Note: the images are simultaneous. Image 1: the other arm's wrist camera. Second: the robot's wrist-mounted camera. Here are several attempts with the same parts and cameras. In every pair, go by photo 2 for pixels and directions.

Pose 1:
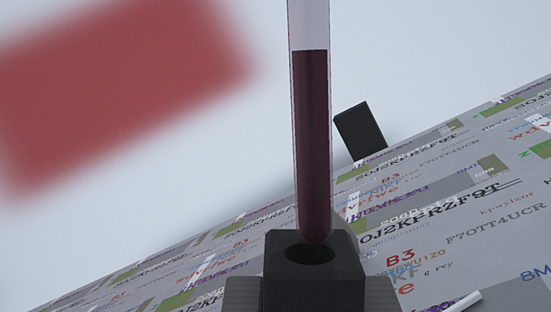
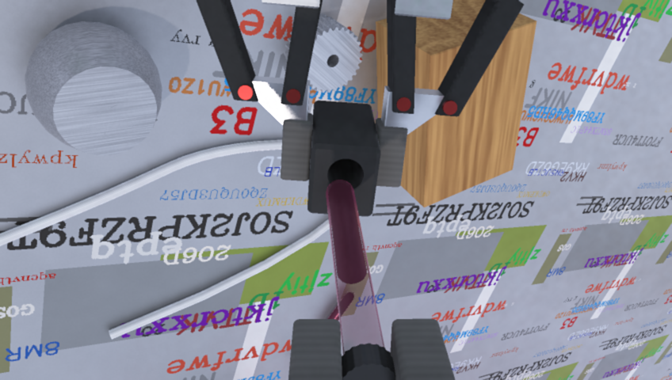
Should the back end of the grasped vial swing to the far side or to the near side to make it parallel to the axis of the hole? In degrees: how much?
0 degrees

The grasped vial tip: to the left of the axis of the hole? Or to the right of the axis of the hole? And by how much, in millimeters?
Left, 2.3 mm

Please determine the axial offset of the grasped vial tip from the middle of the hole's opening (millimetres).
0.2 mm

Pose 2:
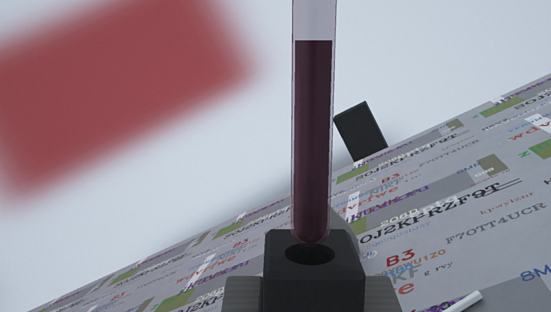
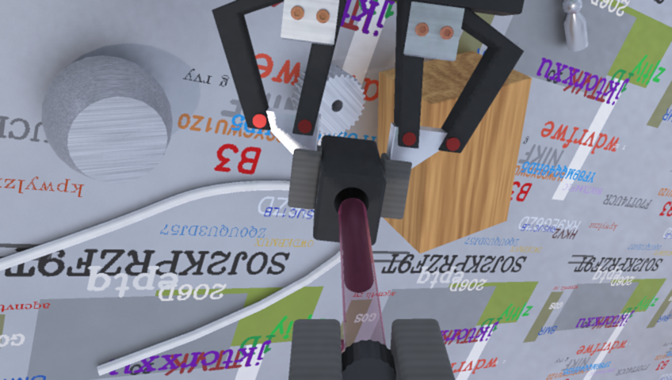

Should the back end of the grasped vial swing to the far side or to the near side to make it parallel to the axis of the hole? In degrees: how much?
0 degrees

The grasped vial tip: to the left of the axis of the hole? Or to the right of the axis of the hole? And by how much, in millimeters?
0.0 mm

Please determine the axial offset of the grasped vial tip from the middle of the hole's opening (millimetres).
2.1 mm

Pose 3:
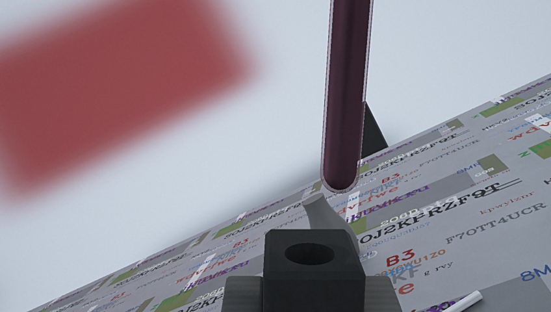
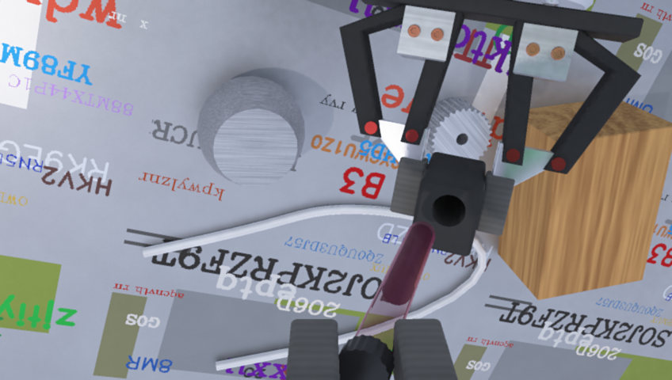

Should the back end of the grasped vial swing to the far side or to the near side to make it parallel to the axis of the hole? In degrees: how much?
0 degrees

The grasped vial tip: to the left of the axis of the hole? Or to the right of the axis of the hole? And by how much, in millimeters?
Left, 6.3 mm

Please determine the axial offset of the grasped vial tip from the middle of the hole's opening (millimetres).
13.2 mm

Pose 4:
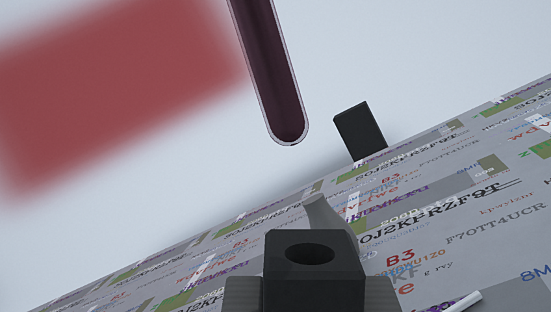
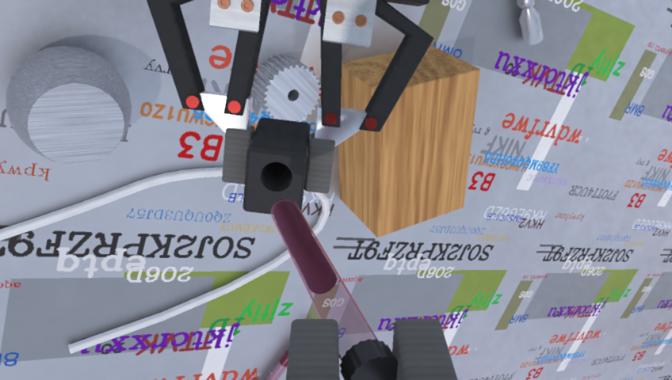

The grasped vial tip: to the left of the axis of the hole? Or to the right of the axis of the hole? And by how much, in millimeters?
Right, 3.8 mm

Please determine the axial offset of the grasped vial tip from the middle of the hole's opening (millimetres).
25.2 mm
